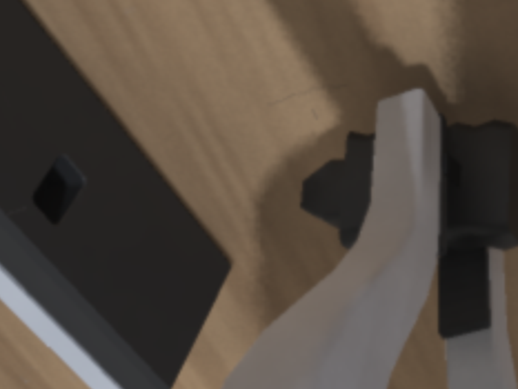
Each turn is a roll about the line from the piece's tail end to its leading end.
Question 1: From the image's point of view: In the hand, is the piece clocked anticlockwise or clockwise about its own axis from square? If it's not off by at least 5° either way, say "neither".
anticlockwise
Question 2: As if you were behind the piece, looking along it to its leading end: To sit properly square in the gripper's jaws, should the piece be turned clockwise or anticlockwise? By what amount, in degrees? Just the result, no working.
clockwise, 24.0°
